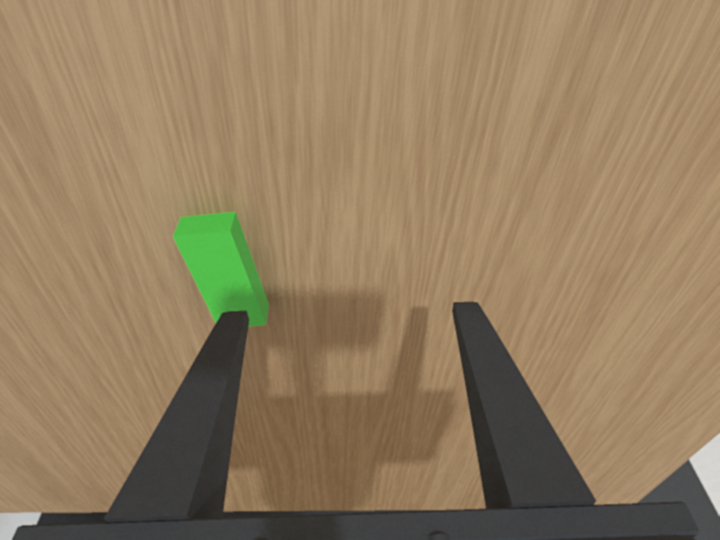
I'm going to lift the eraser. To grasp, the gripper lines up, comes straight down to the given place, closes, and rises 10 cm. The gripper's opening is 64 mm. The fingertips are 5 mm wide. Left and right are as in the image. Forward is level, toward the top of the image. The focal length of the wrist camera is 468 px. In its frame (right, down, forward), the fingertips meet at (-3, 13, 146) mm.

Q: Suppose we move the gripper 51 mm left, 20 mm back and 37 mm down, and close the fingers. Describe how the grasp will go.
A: It's held firmly, and lifts cleanly.

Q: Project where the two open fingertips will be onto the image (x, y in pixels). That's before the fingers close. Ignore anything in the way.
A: (141, 279) and (302, 272)
